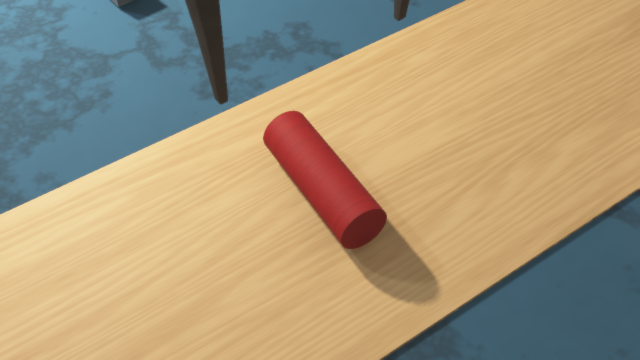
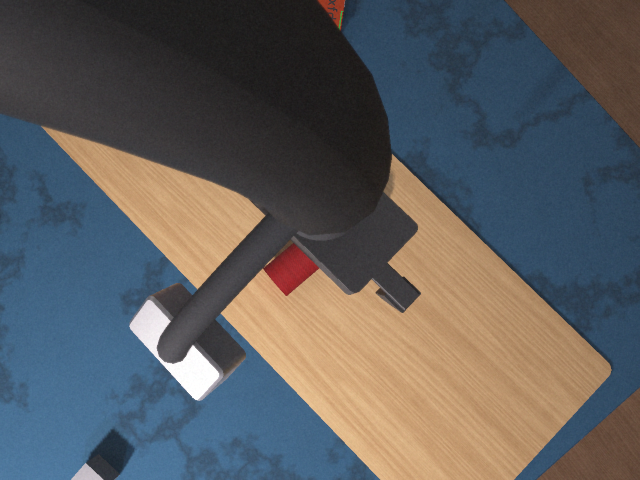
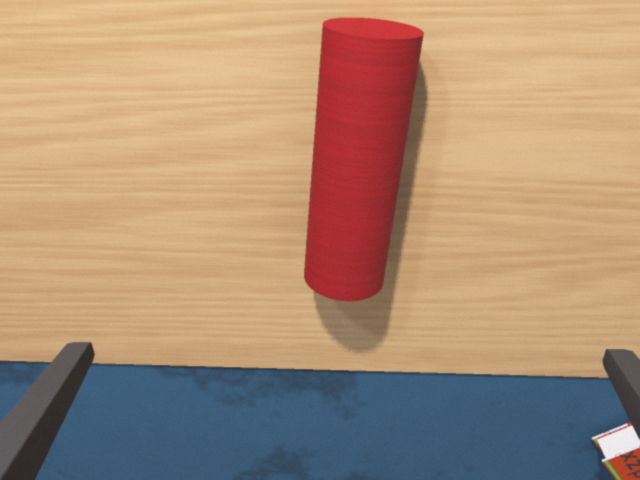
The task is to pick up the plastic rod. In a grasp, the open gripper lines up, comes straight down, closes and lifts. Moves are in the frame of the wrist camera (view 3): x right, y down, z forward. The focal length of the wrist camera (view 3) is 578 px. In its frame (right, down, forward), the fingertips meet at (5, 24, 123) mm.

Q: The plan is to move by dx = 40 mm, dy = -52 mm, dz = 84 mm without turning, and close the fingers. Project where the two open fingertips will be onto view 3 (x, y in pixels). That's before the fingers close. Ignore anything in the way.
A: (293, 160) and (600, 160)

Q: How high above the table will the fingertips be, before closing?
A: 12 mm

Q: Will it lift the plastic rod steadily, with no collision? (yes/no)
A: yes

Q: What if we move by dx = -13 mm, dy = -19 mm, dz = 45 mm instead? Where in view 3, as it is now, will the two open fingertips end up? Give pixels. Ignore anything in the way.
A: (108, 256) and (480, 258)

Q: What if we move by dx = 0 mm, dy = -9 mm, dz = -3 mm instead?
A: (87, 307) and (611, 312)

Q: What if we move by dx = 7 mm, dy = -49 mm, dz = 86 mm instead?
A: (204, 171) and (504, 171)

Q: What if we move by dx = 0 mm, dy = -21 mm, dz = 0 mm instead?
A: (93, 250) and (603, 254)

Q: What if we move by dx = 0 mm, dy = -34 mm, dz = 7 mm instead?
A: (105, 194) and (588, 195)
